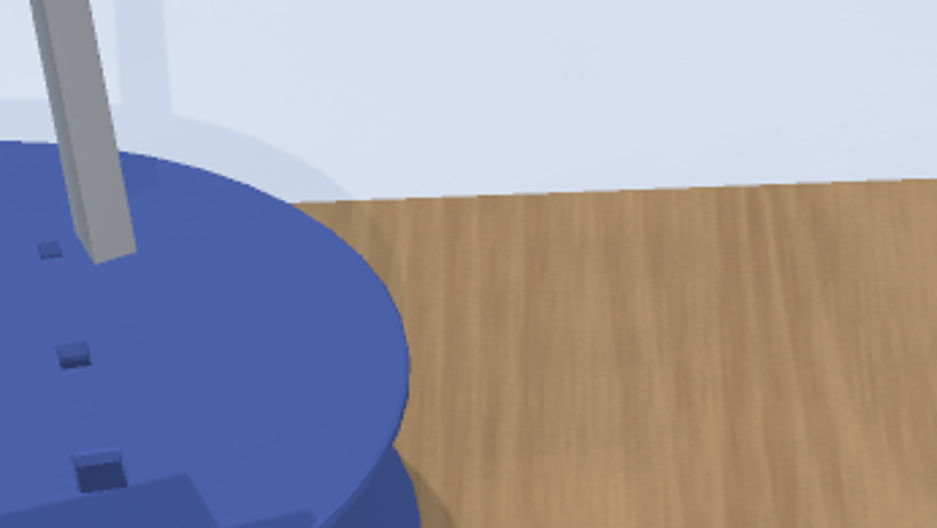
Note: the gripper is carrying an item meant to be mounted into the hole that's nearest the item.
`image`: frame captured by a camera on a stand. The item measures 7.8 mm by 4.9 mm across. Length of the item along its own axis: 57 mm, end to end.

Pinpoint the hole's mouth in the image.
(100, 469)

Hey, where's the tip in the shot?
(106, 241)

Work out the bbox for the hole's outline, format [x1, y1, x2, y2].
[72, 447, 127, 492]

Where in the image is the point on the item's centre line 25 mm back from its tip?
(67, 42)

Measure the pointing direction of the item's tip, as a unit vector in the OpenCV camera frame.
[0.14, 0.86, 0.49]

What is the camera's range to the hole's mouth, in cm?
51.9 cm

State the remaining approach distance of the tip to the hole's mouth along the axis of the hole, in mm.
28.9 mm

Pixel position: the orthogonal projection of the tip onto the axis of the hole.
(76, 244)

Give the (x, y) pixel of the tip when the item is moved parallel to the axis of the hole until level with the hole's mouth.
(129, 466)

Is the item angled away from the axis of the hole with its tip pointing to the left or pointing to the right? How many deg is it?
Right, 4°

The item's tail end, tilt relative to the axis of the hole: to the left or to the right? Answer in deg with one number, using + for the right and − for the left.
-4

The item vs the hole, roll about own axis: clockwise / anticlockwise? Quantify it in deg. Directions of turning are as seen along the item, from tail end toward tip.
Anticlockwise, 9°

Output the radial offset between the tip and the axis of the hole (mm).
3.3 mm
